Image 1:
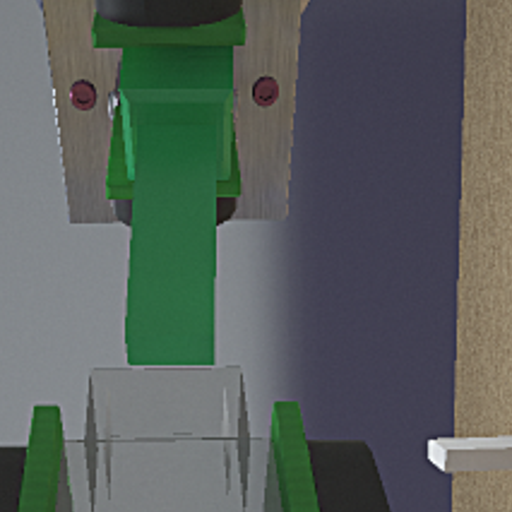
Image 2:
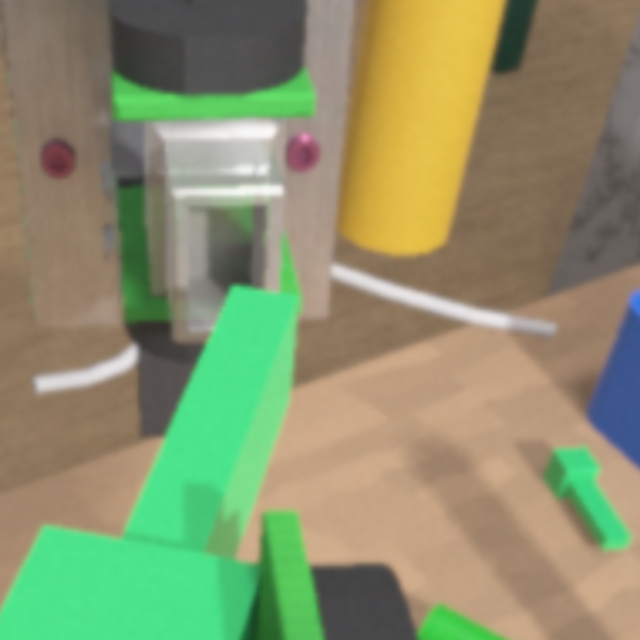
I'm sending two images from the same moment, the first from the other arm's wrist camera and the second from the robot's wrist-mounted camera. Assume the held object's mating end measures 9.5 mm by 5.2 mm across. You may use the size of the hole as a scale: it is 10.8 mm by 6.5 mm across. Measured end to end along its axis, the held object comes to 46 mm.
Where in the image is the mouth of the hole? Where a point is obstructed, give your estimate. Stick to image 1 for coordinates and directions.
(166, 406)
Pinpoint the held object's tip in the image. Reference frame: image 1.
(170, 350)
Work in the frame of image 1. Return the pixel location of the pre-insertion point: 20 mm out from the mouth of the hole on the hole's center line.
(164, 295)
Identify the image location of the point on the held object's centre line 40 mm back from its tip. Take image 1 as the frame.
(179, 96)
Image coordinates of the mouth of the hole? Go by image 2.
(226, 270)
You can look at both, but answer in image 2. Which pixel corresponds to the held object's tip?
(262, 345)
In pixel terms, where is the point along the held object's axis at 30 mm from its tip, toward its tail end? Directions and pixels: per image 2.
(164, 596)
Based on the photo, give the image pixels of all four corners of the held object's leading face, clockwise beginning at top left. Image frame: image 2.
(232, 286), (298, 295), (289, 400), (228, 390)
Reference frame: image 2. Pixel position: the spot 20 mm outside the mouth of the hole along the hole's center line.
(248, 394)
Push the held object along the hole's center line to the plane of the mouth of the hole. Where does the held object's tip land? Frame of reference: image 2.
(247, 275)
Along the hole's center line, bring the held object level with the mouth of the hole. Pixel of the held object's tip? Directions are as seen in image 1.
(172, 421)
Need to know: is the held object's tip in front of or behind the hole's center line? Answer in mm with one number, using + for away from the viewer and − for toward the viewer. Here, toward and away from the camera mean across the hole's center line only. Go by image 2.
+1
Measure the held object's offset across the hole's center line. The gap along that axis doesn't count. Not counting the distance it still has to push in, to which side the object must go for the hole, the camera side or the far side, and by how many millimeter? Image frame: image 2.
To the camera side, 1 mm.
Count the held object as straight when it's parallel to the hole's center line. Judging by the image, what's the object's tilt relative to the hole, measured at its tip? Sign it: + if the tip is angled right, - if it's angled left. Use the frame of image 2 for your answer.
18°
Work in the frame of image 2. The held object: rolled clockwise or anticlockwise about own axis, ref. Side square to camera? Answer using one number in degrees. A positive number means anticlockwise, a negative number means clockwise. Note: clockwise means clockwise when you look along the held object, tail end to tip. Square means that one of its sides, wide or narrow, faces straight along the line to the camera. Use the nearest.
+16
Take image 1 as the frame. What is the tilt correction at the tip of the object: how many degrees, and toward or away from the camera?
18° toward the camera
